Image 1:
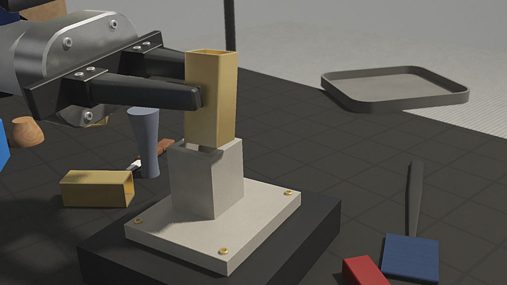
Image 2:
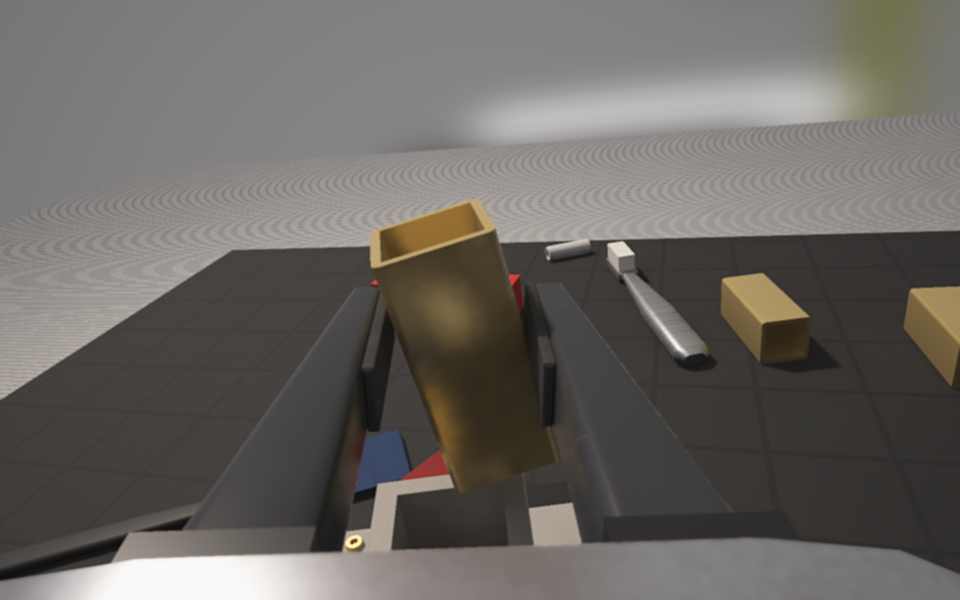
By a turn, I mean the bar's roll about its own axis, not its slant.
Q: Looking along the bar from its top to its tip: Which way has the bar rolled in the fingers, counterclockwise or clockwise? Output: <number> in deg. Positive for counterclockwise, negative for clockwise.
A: 7
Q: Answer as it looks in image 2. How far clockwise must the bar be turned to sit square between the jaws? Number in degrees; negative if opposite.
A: 7
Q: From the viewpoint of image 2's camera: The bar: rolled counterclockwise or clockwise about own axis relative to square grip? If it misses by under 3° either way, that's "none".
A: counterclockwise
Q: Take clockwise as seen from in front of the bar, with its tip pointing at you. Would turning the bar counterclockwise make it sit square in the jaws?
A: yes
